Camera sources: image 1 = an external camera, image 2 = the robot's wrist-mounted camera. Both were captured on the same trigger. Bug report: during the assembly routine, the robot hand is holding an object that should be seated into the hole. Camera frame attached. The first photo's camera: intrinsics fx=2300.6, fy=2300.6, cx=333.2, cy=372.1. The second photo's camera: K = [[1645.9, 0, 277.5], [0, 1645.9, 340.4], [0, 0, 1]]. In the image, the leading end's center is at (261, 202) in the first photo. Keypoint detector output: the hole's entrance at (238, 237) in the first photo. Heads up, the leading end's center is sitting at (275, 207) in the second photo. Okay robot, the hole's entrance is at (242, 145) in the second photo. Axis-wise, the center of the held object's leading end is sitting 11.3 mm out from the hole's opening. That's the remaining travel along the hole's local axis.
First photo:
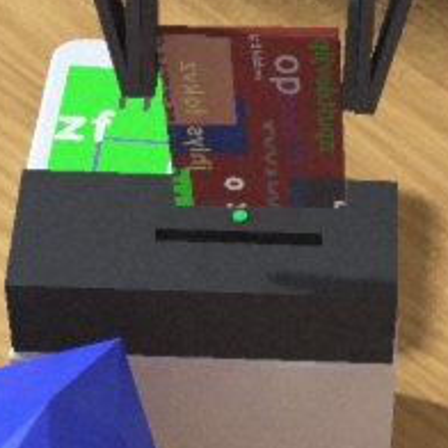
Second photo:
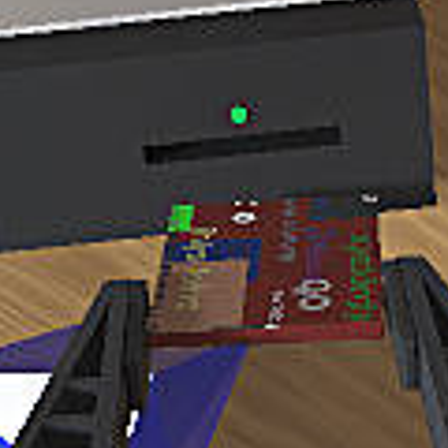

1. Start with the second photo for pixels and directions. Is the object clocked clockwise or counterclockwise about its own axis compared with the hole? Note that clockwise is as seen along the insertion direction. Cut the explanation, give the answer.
Clockwise

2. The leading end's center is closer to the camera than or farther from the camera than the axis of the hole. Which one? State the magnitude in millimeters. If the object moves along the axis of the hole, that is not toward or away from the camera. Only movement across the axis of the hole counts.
3.6 mm farther

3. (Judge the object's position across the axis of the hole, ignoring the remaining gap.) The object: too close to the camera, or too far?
Too far

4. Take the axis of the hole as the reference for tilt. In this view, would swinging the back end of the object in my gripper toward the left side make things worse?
Yes

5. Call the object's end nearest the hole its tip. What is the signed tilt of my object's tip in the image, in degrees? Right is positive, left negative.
3°

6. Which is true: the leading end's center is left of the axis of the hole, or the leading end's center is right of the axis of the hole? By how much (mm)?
3.7 mm right

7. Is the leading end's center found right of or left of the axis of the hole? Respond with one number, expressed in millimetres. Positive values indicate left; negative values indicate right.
-3.7
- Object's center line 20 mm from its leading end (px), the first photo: (252, 98)
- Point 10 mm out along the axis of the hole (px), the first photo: (238, 188)
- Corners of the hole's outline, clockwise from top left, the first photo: (156, 228), (322, 233), (322, 246), (154, 240)
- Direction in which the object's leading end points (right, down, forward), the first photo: [0.03, 0.65, 0.76]
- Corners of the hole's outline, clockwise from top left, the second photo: (142, 146), (340, 125), (342, 144), (145, 165)
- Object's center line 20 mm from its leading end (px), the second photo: (269, 283)
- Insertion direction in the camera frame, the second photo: [-0.02, -0.47, 0.88]
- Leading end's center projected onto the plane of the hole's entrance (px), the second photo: (273, 171)
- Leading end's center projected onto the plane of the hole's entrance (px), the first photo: (261, 257)

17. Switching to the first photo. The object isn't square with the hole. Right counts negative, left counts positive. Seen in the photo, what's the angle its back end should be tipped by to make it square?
-3°

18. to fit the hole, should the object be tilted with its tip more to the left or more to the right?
left

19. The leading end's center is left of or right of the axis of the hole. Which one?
Right

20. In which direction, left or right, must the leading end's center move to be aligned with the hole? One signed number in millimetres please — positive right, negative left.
-3.2
